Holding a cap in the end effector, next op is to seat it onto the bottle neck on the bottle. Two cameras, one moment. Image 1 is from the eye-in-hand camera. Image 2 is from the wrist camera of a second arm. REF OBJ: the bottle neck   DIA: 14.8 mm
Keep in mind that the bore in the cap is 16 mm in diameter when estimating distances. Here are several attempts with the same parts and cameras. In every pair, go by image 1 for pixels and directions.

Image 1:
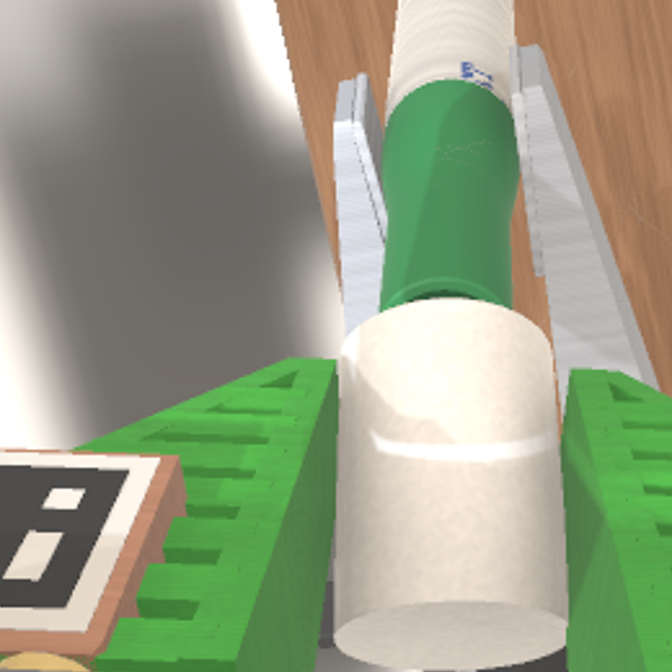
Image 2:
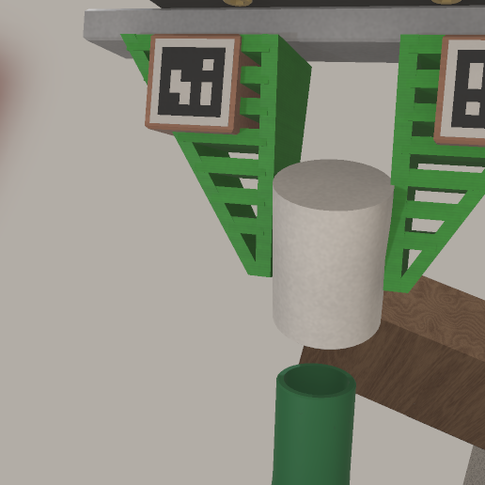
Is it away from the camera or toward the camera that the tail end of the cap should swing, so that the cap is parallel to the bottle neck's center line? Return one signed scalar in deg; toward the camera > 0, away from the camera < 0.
16
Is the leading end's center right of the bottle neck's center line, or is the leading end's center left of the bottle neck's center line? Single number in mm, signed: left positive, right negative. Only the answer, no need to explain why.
0
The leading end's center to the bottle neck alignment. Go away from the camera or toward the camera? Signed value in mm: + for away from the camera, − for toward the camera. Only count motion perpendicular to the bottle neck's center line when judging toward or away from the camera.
6
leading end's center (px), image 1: [445, 363]
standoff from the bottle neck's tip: 11 mm

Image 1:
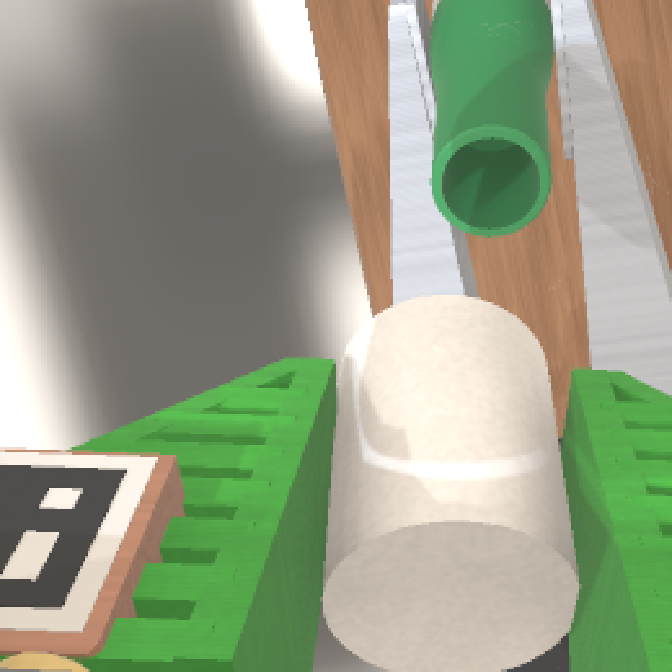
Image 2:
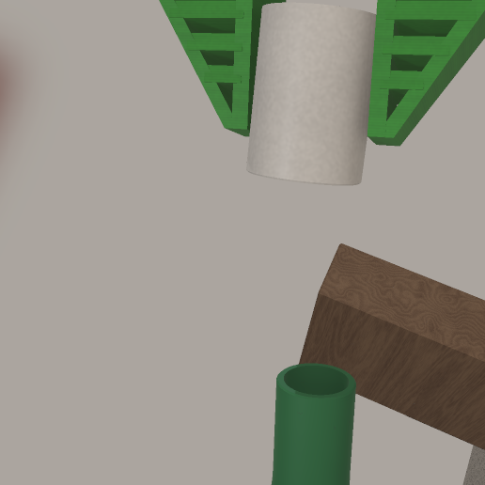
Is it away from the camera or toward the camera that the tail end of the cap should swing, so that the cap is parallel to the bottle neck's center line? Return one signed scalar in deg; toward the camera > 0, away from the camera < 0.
-3
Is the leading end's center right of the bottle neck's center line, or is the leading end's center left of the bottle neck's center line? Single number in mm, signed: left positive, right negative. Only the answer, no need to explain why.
5
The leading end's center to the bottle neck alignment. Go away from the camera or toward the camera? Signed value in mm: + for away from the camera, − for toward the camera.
2
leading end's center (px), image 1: [443, 383]
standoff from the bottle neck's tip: 37 mm

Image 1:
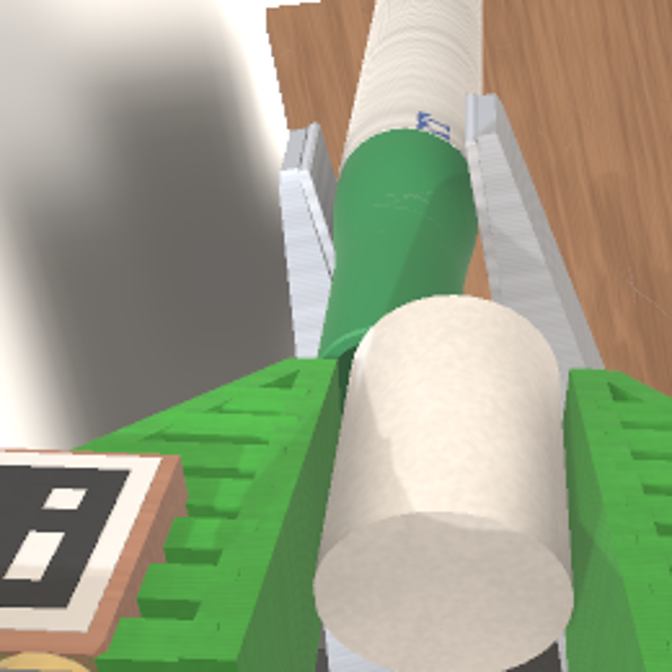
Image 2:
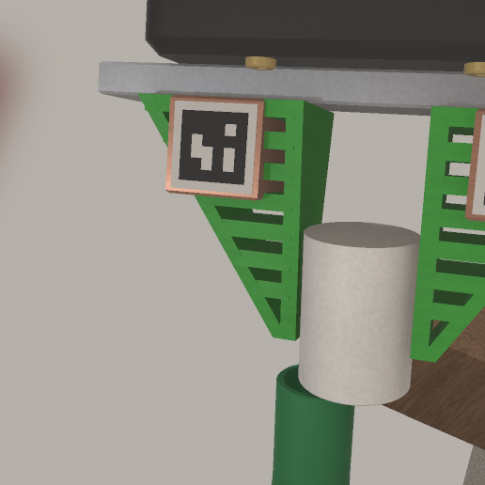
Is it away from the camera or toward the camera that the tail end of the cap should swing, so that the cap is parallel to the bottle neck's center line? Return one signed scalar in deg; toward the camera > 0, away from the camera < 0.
0
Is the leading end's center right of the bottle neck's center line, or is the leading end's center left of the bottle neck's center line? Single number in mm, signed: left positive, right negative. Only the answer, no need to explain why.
-7
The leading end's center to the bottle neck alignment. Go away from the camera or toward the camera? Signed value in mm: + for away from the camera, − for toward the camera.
2
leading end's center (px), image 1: [454, 385]
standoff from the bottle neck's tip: 0 mm

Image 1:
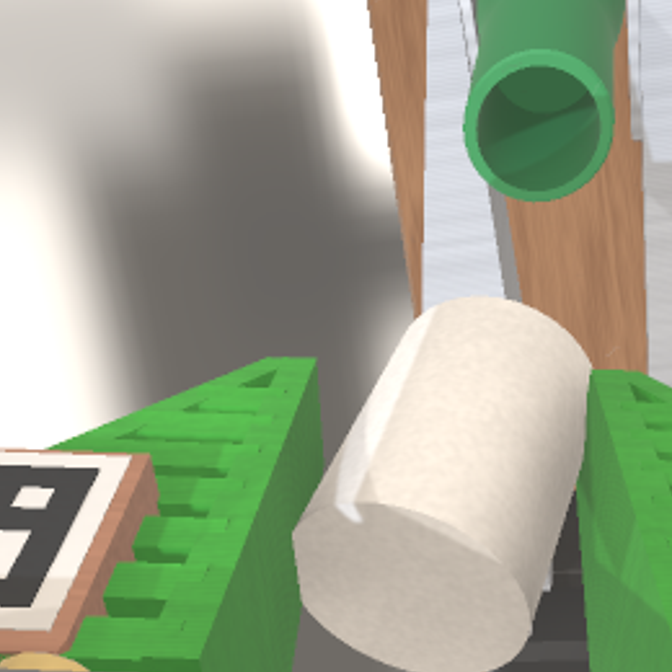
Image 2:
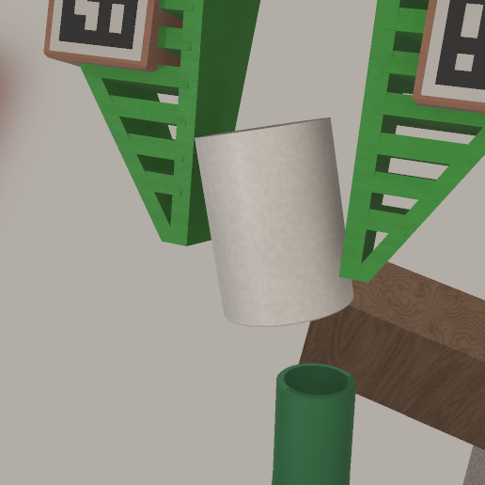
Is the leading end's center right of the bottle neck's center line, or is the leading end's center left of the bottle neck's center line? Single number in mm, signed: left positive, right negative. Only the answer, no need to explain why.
1
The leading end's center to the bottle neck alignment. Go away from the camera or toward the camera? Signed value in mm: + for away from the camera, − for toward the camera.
-16
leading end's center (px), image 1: [495, 387]
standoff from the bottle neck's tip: 20 mm

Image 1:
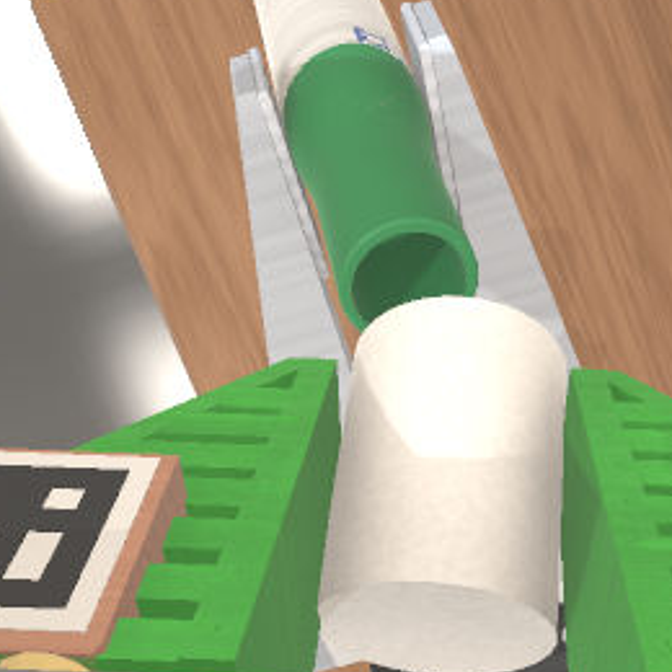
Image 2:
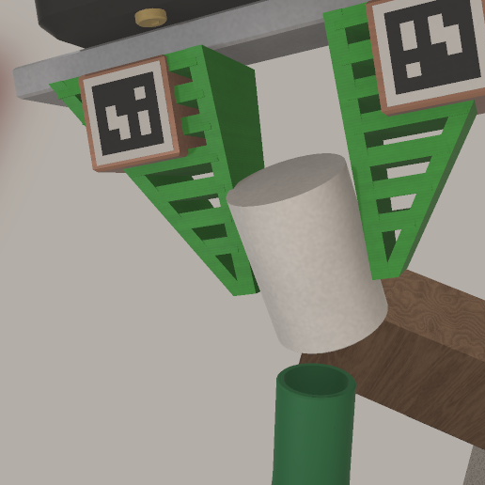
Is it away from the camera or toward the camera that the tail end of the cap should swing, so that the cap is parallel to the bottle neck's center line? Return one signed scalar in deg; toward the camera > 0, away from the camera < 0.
9
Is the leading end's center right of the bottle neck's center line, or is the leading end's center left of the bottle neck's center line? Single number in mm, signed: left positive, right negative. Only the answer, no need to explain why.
-2
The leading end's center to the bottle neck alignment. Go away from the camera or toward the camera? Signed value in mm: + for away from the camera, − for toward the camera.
-2
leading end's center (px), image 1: [460, 368]
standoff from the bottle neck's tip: 13 mm

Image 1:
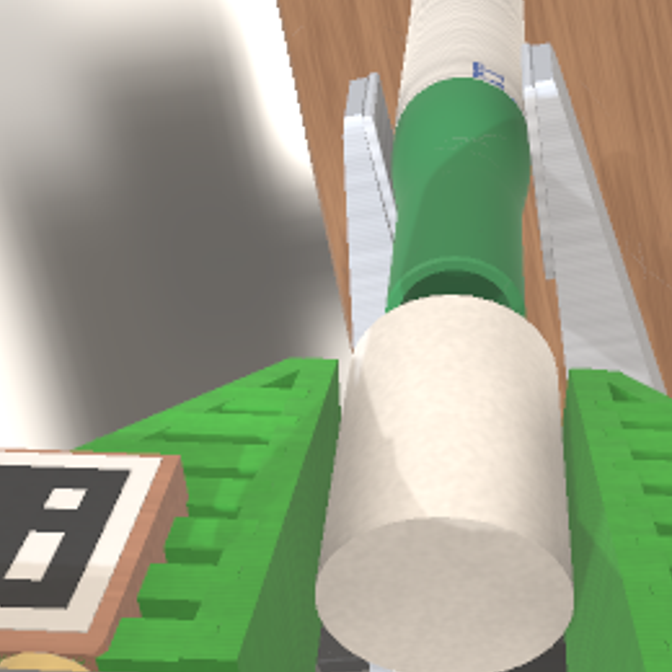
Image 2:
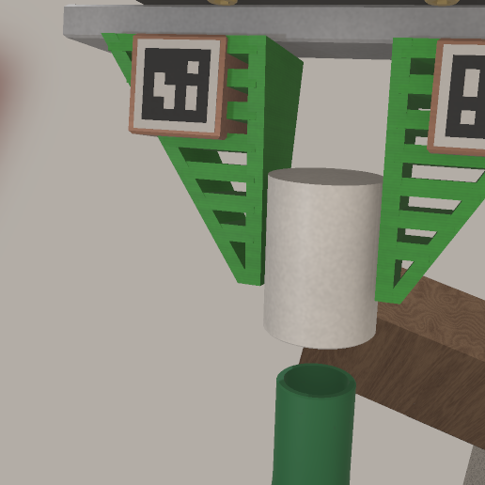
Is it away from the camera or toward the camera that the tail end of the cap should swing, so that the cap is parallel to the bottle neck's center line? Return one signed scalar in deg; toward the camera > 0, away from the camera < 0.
0
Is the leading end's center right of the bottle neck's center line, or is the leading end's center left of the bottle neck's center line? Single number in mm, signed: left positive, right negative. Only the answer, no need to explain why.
0
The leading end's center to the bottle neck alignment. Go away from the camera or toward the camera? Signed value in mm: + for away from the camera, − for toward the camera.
0
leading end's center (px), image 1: [452, 384]
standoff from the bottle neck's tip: 10 mm
